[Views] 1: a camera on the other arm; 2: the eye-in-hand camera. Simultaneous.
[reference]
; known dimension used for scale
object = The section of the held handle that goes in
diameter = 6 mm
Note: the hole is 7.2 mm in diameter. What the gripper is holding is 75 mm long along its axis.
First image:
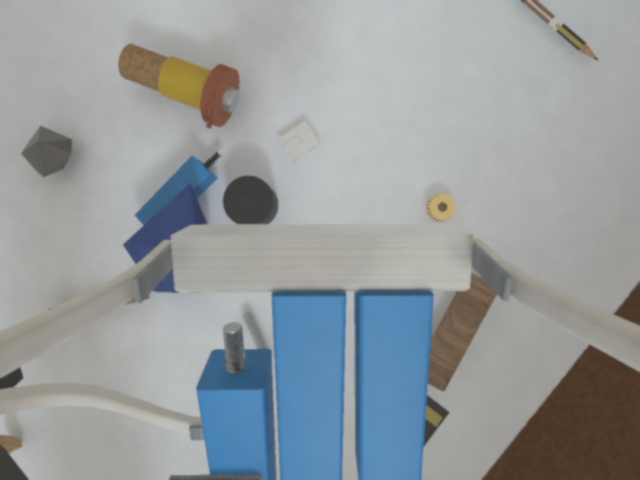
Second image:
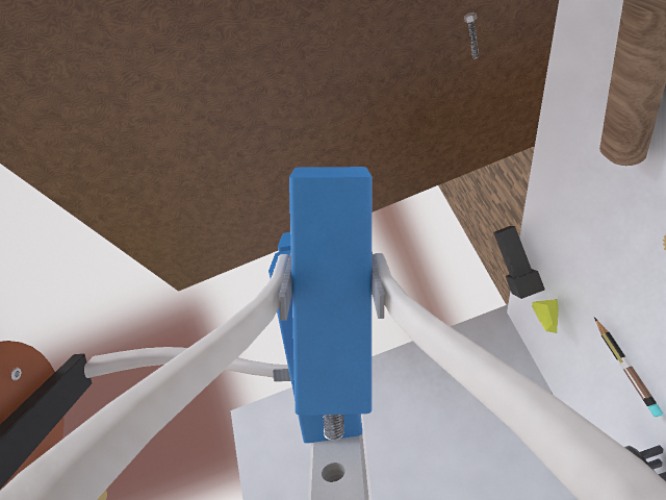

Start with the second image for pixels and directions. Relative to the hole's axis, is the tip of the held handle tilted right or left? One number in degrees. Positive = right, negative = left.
-9

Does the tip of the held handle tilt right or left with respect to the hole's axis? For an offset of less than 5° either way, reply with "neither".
left
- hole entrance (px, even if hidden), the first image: (228, 285)
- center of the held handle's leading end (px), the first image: (232, 326)
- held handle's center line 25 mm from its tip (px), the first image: (238, 395)
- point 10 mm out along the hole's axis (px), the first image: (229, 318)
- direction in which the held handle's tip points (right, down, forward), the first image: [0.00, -0.94, -0.34]
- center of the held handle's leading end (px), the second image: (333, 433)
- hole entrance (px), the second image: (333, 472)
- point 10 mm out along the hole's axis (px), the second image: (327, 445)
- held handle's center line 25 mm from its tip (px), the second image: (332, 358)
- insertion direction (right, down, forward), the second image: [0.16, 0.94, 0.30]
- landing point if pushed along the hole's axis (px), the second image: (341, 470)
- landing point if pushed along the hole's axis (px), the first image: (230, 282)

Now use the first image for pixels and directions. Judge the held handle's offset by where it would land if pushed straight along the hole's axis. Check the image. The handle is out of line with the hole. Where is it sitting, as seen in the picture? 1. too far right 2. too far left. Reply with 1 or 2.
1

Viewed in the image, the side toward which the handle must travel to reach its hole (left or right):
Left
